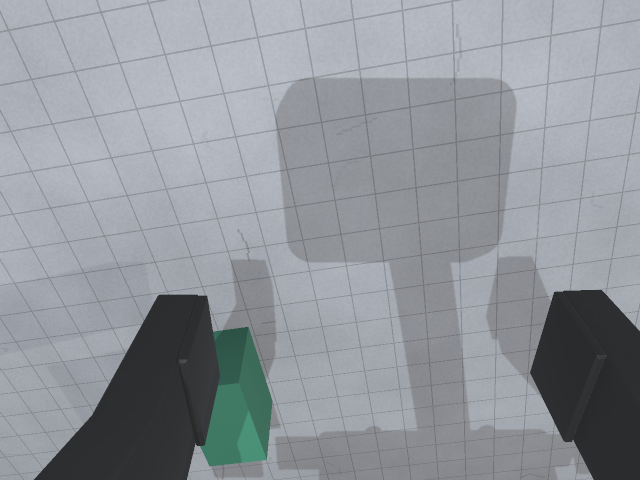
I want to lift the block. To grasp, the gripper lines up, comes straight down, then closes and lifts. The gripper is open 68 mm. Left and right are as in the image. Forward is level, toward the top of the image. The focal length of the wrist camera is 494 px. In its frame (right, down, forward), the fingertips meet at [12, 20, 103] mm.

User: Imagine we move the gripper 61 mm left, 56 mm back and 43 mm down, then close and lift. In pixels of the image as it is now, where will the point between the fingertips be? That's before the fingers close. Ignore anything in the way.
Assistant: [175, 373]

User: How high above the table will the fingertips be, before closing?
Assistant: 10 mm

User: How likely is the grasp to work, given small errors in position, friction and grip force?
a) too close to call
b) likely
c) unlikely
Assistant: b
